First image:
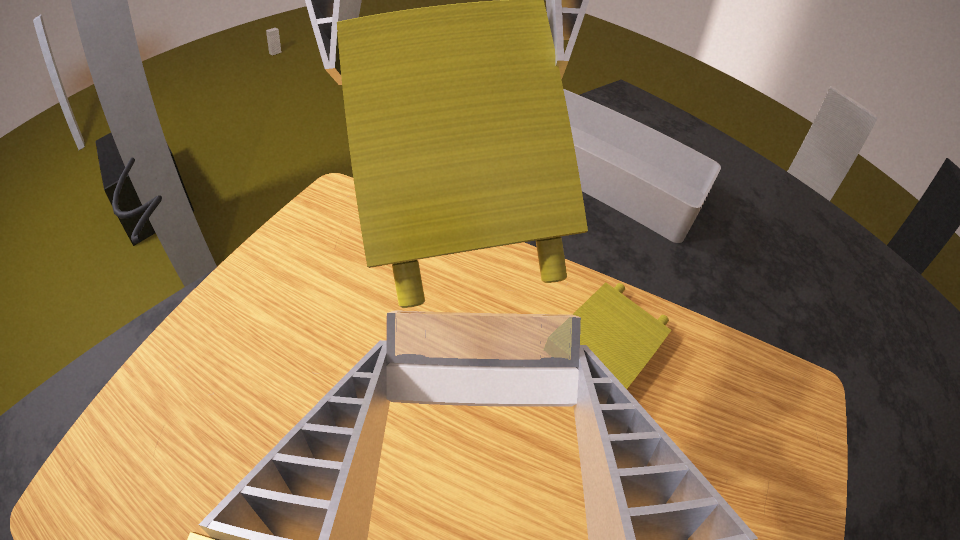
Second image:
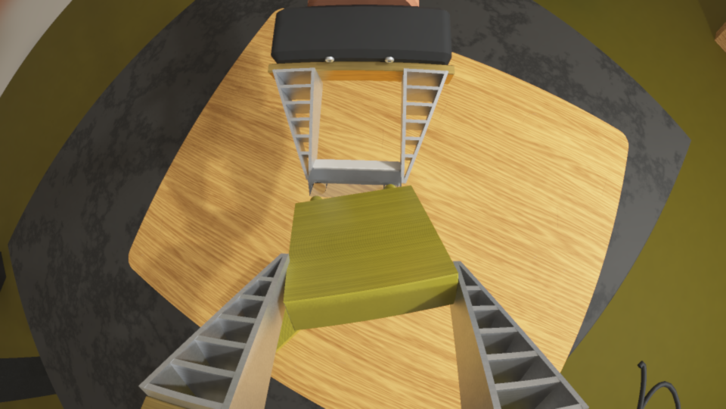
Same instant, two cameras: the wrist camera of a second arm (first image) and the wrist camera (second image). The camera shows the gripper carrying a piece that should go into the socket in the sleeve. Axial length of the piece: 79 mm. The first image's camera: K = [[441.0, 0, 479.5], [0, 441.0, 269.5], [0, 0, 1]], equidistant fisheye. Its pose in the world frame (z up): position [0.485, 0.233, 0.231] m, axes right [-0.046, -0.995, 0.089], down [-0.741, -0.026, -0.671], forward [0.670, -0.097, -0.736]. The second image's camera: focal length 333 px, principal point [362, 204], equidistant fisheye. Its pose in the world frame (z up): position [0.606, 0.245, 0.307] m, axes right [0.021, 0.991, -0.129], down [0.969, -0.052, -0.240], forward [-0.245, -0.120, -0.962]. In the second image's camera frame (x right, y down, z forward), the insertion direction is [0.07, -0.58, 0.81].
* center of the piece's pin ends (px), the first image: [484, 293]
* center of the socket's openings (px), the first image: [483, 314]
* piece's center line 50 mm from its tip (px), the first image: [455, 109]
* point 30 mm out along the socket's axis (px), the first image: [486, 202]
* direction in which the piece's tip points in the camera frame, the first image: [0.16, 0.98, 0.09]
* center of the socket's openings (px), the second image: [354, 189]
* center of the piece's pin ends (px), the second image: [353, 195]
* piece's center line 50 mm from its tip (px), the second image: [364, 252]
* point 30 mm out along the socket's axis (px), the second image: [348, 225]
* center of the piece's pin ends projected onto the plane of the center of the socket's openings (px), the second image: [354, 189]
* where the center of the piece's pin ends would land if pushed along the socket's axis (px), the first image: [484, 314]
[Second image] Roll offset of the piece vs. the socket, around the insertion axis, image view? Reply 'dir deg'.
ccw 6
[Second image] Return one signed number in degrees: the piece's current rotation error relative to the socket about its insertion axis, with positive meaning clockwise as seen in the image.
-6
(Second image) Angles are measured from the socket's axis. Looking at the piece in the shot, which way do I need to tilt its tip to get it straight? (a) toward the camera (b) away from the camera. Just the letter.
a
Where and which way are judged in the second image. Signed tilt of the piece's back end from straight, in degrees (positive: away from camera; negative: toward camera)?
-9°
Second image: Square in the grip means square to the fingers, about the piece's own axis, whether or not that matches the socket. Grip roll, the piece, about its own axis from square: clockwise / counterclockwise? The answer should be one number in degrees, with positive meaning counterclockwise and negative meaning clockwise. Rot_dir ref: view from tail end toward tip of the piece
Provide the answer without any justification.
8
